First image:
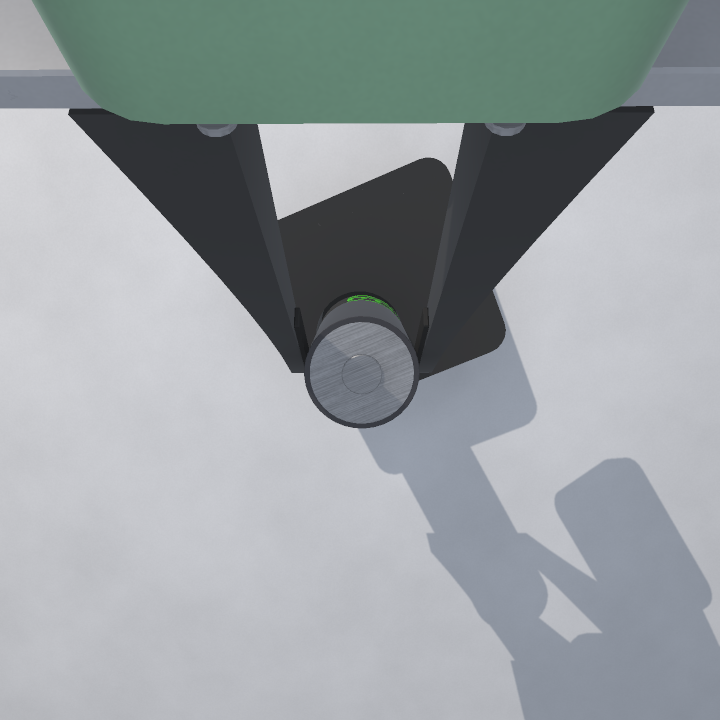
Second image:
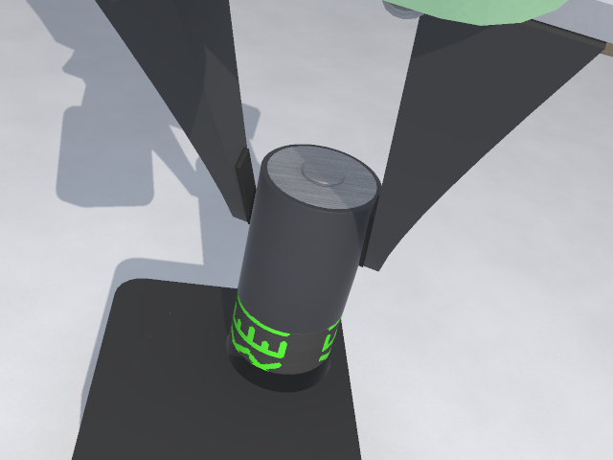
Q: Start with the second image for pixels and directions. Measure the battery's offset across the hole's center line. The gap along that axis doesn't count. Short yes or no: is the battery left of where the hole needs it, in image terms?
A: Yes
